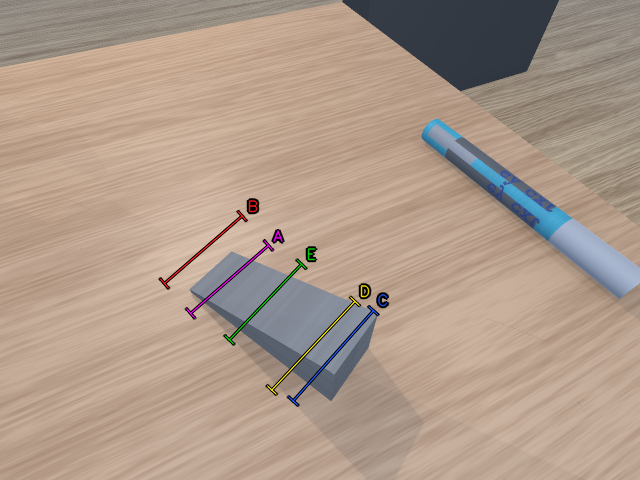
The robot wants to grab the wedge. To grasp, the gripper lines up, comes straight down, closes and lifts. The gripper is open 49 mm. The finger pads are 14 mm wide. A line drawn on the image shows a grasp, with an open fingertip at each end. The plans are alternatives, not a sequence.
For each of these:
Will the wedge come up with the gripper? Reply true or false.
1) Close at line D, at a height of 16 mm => true
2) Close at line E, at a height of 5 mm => true
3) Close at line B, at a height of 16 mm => false
